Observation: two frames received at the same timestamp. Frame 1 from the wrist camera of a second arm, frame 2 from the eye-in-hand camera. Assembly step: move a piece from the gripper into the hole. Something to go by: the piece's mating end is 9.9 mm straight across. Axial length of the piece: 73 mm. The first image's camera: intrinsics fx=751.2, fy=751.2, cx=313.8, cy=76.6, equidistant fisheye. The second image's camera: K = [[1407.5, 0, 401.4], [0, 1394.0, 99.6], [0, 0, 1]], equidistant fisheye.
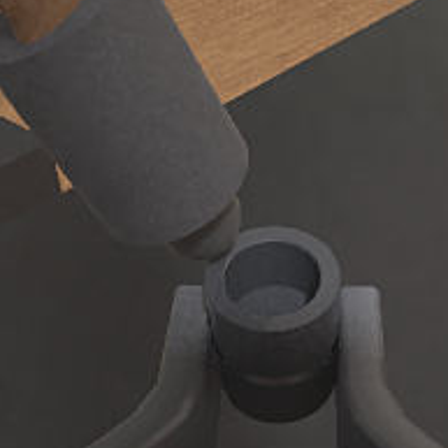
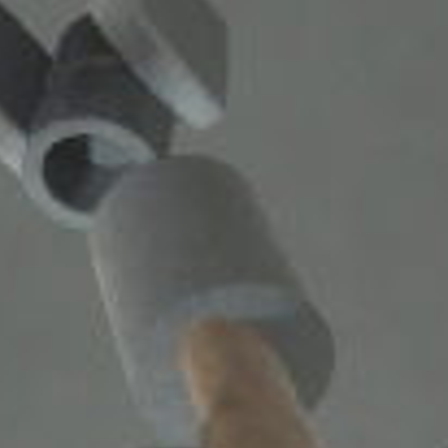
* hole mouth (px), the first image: (272, 276)
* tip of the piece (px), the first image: (210, 233)
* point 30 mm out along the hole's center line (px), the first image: (259, 62)
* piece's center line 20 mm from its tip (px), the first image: (124, 109)
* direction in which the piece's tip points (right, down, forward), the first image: [0.36, 0.75, 0.56]
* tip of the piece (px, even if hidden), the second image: (161, 193)
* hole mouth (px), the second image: (91, 176)
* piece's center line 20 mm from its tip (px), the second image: (200, 290)
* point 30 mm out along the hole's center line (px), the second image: (43, 377)
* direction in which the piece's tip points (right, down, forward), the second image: [-0.33, -0.40, 0.86]
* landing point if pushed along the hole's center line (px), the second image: (165, 175)
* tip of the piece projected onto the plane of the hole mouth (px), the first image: (212, 250)
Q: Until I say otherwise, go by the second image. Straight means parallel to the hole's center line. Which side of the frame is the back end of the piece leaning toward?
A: Right
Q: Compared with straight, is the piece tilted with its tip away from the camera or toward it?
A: It's tilted with its tip away from the camera.
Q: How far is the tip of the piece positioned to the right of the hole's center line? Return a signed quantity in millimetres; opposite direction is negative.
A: 8
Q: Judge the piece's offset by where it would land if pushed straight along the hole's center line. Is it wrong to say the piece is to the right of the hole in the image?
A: No
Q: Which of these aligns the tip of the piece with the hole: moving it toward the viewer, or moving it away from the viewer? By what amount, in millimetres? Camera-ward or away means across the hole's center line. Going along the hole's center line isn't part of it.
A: away, 2 mm
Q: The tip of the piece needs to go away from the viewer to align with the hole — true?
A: yes
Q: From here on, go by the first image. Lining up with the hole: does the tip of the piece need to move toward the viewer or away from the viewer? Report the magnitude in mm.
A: toward, 5 mm
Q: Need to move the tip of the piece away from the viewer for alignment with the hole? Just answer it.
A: no
